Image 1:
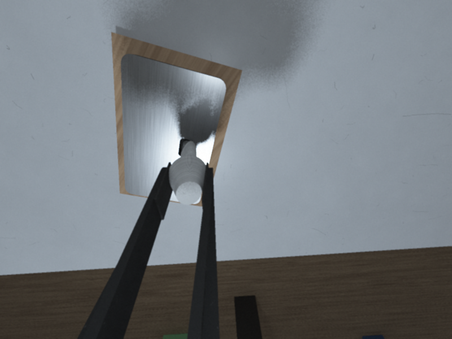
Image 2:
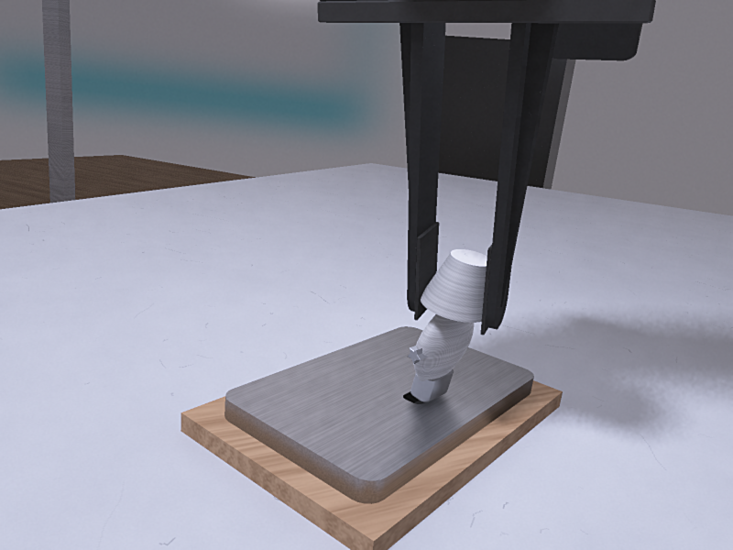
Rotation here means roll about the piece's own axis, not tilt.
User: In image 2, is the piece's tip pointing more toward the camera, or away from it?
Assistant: Away
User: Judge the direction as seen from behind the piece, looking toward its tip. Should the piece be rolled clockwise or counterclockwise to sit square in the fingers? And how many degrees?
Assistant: Counterclockwise, 16°
